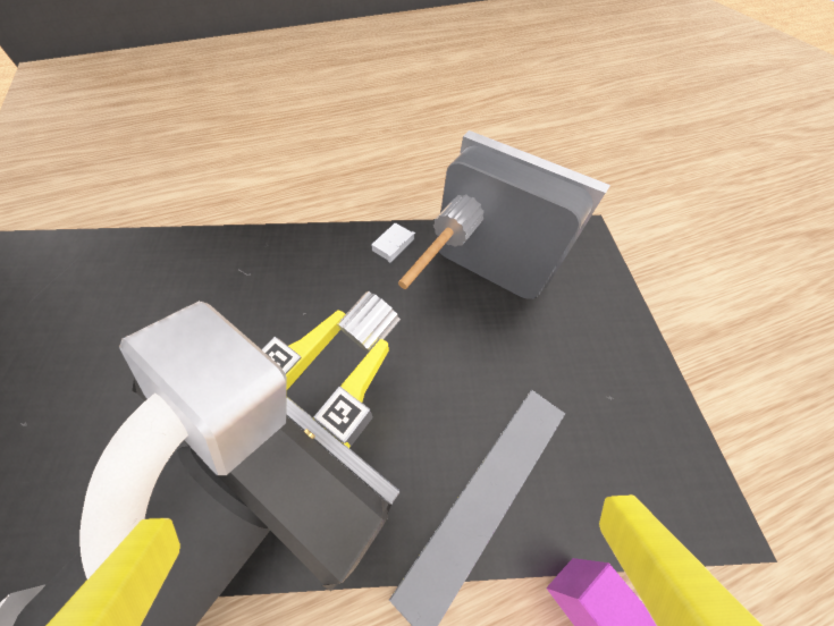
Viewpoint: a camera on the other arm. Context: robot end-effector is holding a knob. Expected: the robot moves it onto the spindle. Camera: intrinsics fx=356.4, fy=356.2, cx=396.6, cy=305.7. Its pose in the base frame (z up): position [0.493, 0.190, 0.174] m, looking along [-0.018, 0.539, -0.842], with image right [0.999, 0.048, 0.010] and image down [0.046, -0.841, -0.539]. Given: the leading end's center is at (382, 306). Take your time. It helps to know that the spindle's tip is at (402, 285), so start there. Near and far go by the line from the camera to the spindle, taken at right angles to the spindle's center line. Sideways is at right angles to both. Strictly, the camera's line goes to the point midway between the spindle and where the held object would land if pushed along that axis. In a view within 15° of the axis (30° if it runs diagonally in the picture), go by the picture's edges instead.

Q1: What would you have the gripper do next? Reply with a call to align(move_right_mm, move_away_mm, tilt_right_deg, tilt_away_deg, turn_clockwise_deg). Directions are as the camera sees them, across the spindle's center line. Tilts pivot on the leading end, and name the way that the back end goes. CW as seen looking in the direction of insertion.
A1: align(0.4, 1.2, 0, -13, 0)
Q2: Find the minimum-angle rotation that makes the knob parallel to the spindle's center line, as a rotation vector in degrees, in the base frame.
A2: [-10, 6, 5]
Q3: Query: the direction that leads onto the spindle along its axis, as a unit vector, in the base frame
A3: [0.54, 0.84, 0.00]
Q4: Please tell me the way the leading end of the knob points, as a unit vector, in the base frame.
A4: [0.59, 0.78, 0.20]
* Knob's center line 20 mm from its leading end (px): (356, 336)
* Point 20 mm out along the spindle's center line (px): (379, 311)
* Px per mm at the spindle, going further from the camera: 0.9
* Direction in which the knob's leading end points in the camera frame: [0.63, -0.74, 0.24]
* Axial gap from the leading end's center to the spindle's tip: 17.4 mm
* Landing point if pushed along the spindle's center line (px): (402, 283)
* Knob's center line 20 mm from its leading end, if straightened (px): (357, 335)
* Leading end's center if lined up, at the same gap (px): (382, 307)
